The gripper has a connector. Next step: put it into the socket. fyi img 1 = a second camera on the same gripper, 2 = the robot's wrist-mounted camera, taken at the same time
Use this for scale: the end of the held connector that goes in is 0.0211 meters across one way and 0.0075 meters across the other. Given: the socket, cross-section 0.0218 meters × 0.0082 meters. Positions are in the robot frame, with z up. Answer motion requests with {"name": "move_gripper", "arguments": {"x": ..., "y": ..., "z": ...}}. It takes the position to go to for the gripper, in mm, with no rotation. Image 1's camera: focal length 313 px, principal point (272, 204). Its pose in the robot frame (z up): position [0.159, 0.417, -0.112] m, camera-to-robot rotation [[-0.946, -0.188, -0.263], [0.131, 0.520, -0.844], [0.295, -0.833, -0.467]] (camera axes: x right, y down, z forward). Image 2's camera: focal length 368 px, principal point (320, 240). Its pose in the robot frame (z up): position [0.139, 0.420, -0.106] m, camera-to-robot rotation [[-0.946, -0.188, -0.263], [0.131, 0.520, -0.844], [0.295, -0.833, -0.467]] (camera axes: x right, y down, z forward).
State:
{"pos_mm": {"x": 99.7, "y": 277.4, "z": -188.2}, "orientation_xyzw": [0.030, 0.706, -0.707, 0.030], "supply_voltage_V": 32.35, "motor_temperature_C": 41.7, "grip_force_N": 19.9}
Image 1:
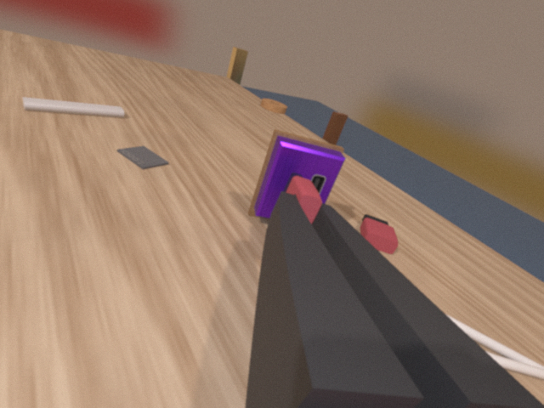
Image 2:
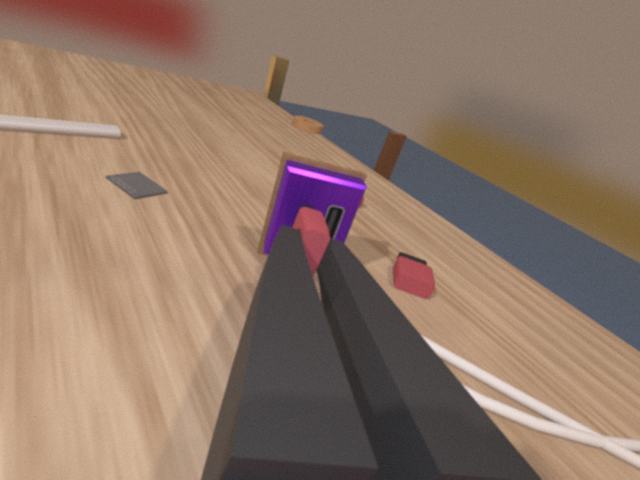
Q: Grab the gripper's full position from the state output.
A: {"x": 99.7, "y": 277.4, "z": -188.2}

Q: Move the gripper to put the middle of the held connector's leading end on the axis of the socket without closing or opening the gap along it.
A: {"name": "move_gripper", "arguments": {"x": 81.3, "y": 277.4, "z": -189.8}}

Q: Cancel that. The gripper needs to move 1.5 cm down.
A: {"name": "move_gripper", "arguments": {"x": 99.7, "y": 277.4, "z": -203.2}}
